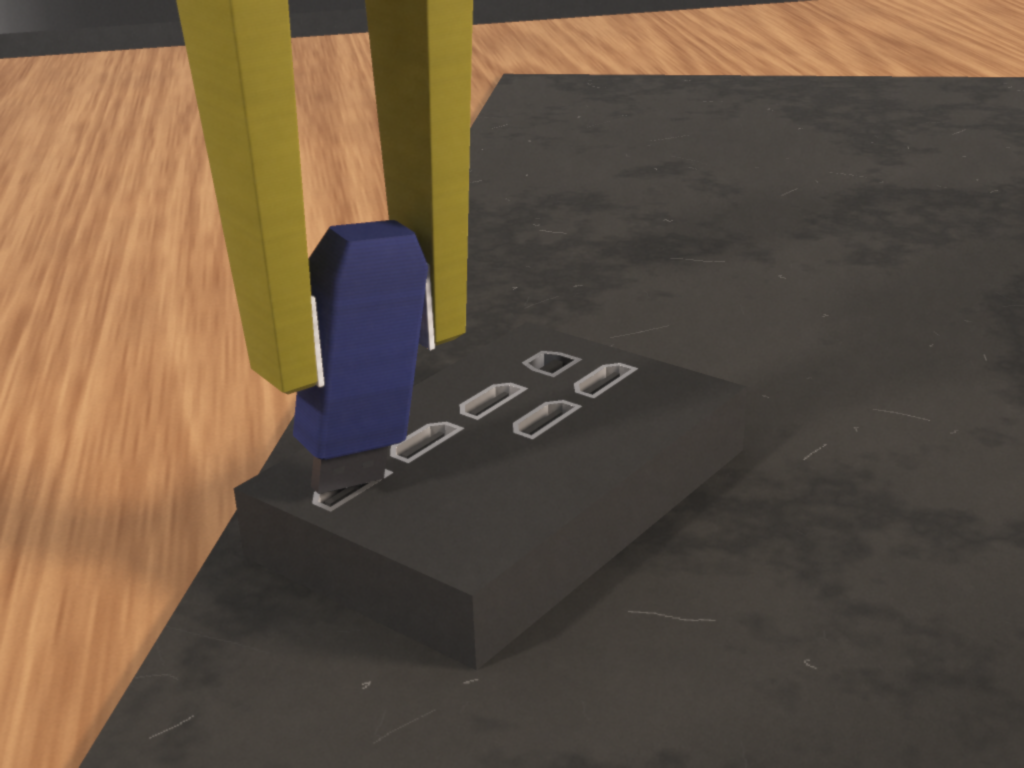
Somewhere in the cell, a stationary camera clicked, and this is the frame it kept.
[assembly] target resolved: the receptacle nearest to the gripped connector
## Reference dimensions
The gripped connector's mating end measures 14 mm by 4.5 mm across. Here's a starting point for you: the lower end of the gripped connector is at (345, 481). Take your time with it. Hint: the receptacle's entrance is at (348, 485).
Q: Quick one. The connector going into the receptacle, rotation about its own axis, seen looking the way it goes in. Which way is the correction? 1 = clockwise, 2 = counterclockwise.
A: 2
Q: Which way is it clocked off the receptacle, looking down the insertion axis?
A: Clockwise
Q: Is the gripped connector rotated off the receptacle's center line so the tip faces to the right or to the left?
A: left
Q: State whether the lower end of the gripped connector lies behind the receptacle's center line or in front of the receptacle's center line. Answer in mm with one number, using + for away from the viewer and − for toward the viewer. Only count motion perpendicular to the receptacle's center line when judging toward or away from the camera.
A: -0.5
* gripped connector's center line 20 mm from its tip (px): (355, 385)
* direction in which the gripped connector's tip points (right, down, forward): [-0.15, 0.89, 0.44]
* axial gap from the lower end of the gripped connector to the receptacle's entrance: 1.4 mm
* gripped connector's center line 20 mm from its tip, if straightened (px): (335, 385)
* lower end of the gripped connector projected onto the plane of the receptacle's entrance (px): (345, 487)
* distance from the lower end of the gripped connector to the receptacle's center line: 0.8 mm
